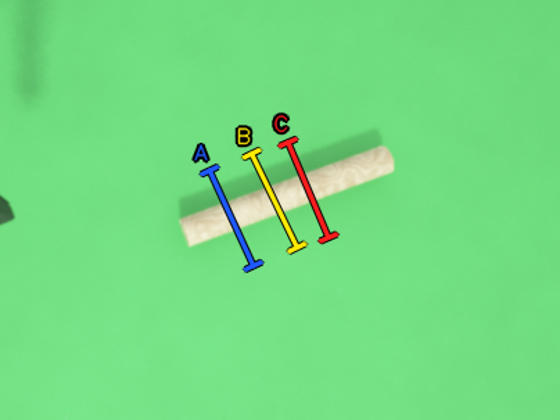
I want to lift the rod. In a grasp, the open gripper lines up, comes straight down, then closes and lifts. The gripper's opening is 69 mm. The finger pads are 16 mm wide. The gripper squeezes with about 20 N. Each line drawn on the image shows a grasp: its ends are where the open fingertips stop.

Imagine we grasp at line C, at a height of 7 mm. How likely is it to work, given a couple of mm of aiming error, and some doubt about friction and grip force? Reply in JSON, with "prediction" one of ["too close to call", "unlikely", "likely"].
{"prediction": "likely"}
